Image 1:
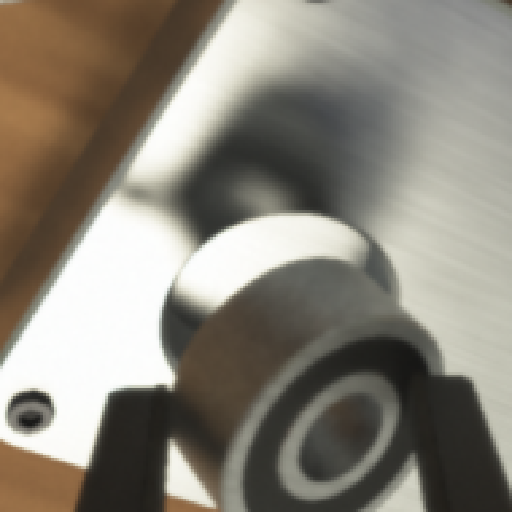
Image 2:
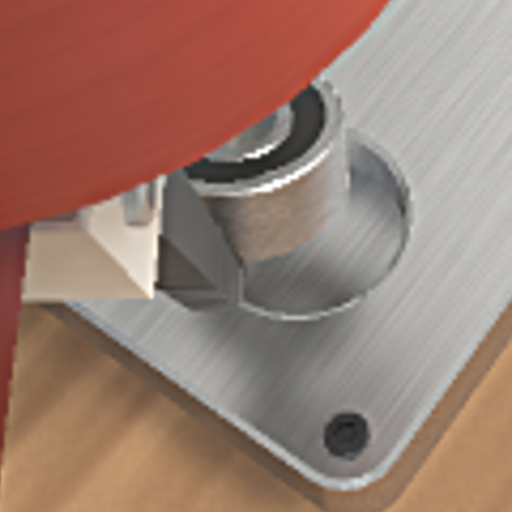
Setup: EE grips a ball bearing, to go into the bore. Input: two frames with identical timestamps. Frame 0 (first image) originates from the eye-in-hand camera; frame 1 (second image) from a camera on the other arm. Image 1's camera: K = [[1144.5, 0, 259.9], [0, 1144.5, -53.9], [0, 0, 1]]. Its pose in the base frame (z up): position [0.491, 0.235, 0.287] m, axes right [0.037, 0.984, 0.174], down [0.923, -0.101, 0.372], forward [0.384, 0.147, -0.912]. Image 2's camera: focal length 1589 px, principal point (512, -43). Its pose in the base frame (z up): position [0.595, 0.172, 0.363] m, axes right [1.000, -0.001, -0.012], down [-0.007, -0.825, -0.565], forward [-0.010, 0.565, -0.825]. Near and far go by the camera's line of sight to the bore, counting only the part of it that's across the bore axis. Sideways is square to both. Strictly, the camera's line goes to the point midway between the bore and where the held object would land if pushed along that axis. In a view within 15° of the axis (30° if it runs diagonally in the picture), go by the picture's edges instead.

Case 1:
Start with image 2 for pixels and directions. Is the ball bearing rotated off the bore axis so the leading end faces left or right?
left

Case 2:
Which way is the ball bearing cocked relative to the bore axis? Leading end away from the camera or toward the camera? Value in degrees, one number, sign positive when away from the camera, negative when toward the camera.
-20.1

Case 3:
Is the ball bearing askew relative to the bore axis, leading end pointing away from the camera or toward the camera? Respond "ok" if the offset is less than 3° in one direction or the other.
toward

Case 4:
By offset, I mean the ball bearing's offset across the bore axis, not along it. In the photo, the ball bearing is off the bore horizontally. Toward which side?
The left side

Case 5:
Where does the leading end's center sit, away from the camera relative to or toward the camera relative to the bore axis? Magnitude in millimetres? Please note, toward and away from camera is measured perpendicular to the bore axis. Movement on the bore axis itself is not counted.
toward, 0.5 mm

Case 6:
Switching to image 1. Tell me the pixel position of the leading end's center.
(280, 368)

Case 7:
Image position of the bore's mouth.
(281, 317)

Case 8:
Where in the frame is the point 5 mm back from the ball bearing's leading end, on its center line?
(311, 404)

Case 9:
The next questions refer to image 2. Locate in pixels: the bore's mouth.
(303, 216)

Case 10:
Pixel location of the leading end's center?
(245, 188)

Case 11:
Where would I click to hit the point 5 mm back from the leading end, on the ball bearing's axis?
(240, 153)

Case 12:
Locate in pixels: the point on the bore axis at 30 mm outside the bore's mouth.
(267, 86)

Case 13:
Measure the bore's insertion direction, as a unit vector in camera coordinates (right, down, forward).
[0.01, 0.57, 0.82]

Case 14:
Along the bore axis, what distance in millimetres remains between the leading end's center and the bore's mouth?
11.9 mm

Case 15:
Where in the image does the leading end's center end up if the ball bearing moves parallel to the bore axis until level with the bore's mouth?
(261, 235)

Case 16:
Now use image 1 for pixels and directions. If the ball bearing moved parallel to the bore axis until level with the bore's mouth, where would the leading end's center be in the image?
(257, 282)
